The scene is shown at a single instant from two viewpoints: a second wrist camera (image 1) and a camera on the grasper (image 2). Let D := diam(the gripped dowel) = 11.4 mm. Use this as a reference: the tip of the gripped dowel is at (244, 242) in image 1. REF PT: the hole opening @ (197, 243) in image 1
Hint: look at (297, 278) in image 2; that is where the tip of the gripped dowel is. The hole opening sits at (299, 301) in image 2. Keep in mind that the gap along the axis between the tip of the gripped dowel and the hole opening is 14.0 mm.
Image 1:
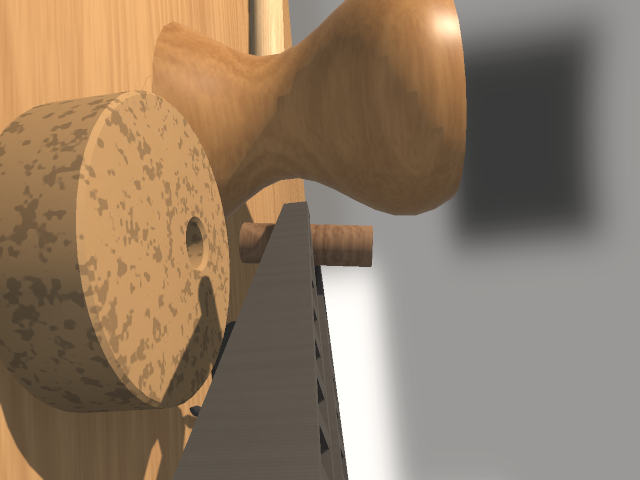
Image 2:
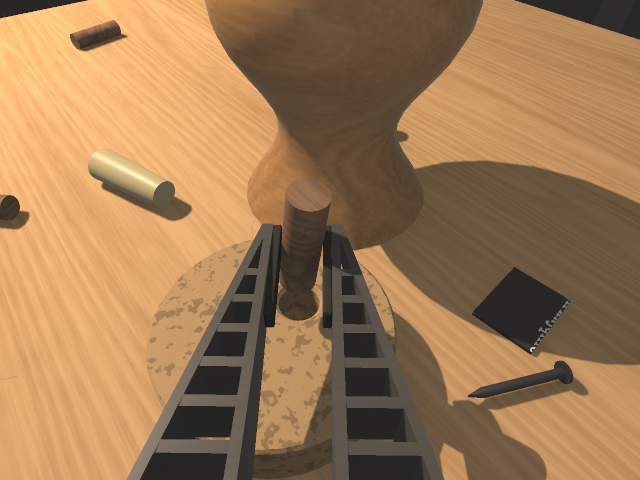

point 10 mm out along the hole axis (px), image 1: (231, 240)
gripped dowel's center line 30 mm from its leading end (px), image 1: (351, 245)
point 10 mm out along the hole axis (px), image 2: (298, 282)
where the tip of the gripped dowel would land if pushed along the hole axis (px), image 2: (298, 304)
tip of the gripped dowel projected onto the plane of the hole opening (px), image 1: (196, 247)
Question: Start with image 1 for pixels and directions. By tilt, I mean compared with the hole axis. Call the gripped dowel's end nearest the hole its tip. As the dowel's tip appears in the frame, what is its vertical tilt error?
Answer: Tip tilted up
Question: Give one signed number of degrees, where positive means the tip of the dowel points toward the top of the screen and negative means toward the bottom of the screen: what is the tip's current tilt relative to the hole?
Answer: 7
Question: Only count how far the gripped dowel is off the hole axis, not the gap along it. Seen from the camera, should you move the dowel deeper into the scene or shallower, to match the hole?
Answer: Deeper
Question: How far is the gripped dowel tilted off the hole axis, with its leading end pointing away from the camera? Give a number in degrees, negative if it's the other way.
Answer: -2
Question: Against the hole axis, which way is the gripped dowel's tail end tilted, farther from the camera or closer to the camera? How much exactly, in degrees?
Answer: farther, 2°
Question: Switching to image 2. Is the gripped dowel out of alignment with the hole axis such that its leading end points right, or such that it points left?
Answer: left
